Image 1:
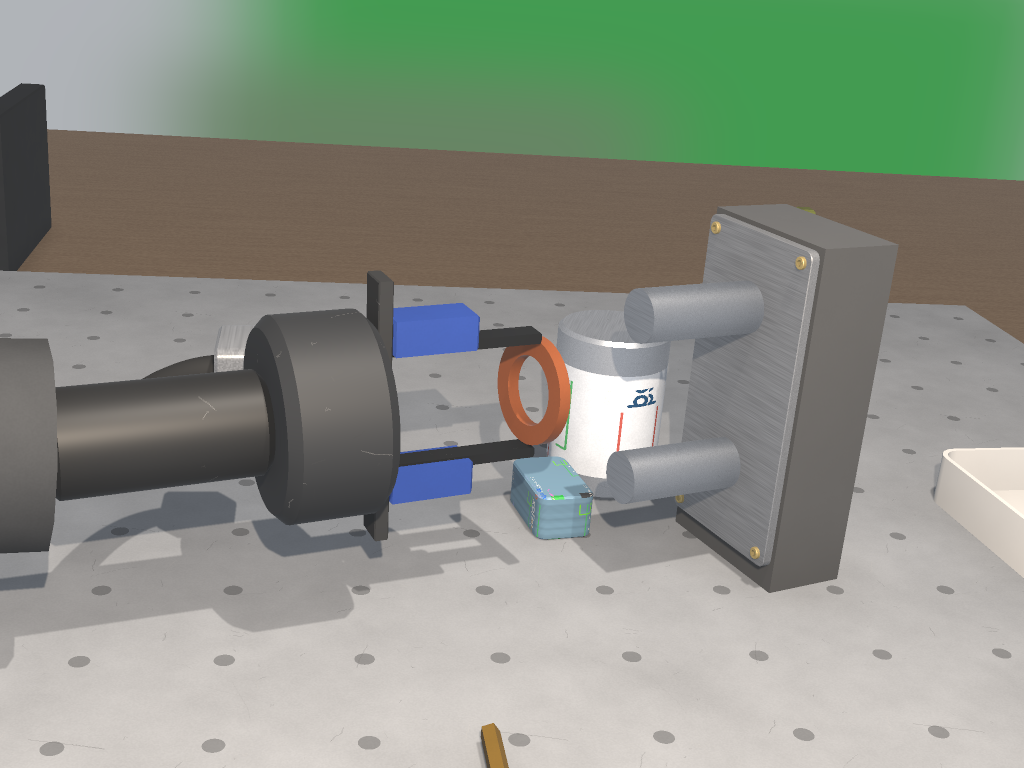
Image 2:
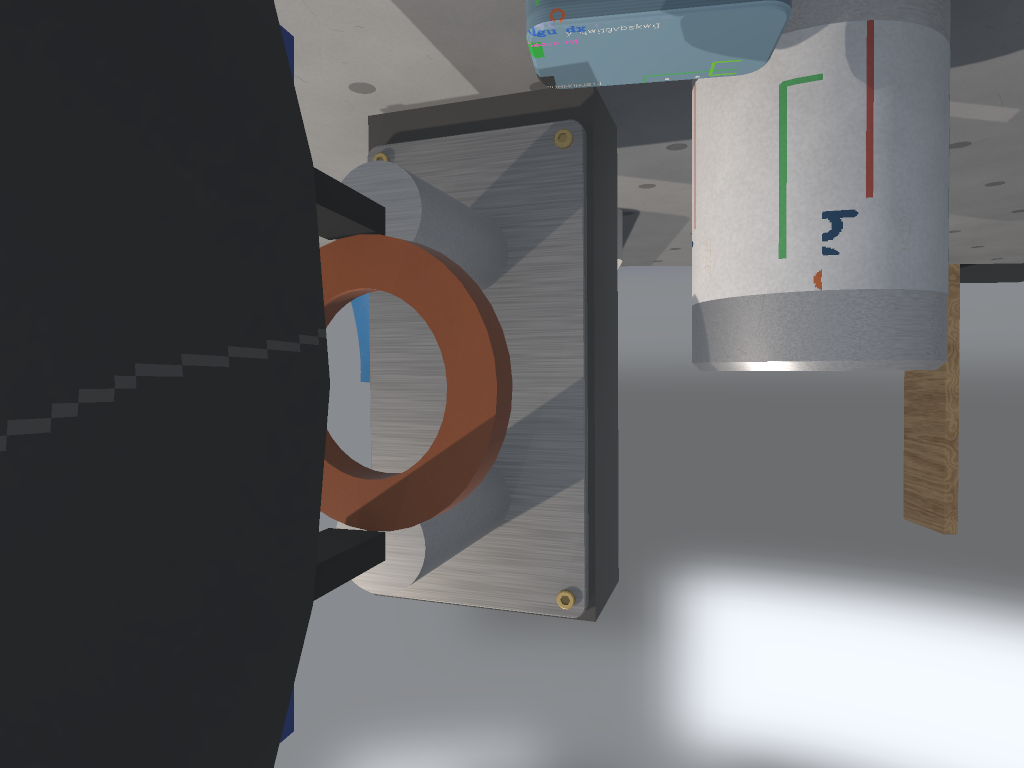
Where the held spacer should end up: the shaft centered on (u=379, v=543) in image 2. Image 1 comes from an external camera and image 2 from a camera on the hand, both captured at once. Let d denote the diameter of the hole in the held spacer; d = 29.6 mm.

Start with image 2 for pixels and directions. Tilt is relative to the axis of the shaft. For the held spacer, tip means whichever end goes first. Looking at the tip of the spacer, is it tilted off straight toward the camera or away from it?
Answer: Toward
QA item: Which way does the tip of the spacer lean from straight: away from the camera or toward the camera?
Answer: The tip leans 6° toward the camera.
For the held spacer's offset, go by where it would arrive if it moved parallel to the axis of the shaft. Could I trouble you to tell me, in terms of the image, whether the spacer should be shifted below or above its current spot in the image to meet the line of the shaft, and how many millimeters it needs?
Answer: Below, 28.3 mm
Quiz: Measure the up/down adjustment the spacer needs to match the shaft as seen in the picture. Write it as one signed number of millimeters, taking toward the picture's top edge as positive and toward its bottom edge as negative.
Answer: -28.3 mm
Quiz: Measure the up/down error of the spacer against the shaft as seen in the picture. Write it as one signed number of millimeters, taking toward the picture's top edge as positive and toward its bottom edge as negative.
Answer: +28.3 mm
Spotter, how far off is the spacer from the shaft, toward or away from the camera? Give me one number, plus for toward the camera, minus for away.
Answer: +30.3 mm
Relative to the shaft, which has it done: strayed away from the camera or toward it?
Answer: toward
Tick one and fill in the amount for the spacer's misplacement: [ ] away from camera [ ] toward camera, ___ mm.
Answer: Toward camera, 30.3 mm
